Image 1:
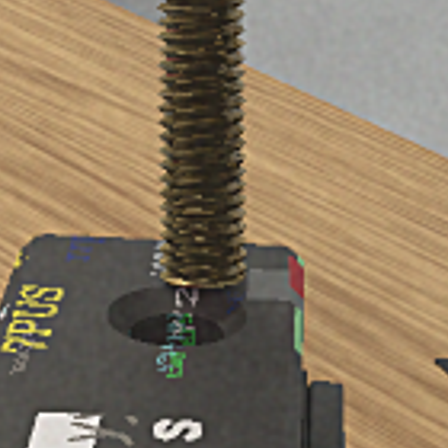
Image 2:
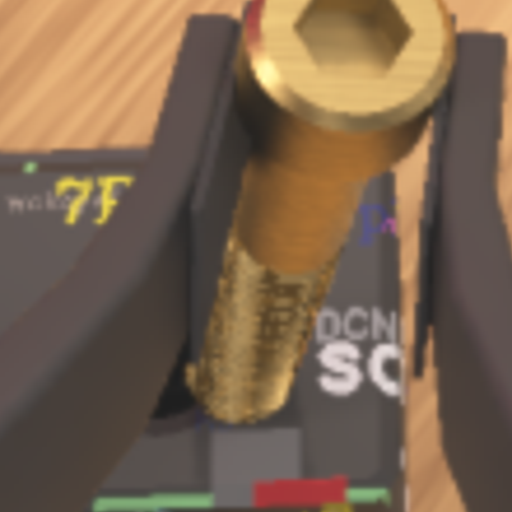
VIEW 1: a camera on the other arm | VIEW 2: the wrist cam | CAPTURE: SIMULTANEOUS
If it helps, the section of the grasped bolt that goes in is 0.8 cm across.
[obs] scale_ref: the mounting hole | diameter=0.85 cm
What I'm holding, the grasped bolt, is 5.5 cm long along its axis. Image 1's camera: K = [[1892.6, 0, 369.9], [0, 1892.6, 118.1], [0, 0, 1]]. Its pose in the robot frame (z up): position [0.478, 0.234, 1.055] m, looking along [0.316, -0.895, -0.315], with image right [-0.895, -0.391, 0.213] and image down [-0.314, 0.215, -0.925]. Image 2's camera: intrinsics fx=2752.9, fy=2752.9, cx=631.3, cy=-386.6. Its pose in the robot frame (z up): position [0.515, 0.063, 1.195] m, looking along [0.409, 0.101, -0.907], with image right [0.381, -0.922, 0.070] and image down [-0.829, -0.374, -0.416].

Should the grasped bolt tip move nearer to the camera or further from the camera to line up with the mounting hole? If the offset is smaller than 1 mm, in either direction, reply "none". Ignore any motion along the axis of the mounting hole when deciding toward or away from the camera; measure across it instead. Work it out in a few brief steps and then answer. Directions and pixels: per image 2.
Image 2: tip at [240, 373], mounting hole at [160, 354]
Image 1: tip at [203, 279], mounting hole at [177, 314]
Let g be the gap along the axis, d the offset away from image 2's camera, and s the offset to the right in image 2
s ≈ 5.3 mm
In image 2 it looks -3.2 mm out along the axis: 0.33 g + 0.94 d - 0.03 s = -3.2
In image 1 it looks 3.3 mm out along the axis: 0.9 g - 0.09 d + 0.43 s = 3.3
Solving: g = 0.8 mm, d = -3.5 mm
Final answer: Further
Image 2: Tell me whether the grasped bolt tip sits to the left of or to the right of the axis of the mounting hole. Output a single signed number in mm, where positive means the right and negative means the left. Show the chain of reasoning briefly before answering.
Tip at [240, 373], mounting hole at [160, 354]
Gap along the axis ≈ 0.8 mm
Pushed straight in, it lands at [240, 376]
Its miss has a component of 72.6 px to the right
Scale that way ≈ 13.76 px/mm
Offset = 72.6 / 13.76 = 5.3 mm
Final answer: 5.3
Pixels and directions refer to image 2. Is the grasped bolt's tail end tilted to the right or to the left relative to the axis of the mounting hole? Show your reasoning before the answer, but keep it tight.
Tip at [240, 373]
50 mm back along its center line: [341, 65]
If it were straight, that would be at [182, 102]
The difference has a component of 163.7 px to the right
At about 17.06 px/mm, that's 163.7 / 17.06 = 9.6 mm
Its tail end leans asin(9.6 / 50) = 11° that way, so its tip points to the left
Final answer: Right
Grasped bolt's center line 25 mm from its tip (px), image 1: [201, 3]
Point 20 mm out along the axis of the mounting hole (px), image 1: [183, 99]
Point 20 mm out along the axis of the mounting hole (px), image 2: [133, 259]
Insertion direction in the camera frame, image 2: [-0.05, 0.55, 0.83]
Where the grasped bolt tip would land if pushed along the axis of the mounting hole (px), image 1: [203, 287]
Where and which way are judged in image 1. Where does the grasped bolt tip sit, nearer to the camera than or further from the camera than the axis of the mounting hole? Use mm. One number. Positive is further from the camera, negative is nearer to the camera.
5.9
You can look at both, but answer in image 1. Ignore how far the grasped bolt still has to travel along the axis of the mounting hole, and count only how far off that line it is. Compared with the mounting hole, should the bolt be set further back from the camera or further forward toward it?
Further forward
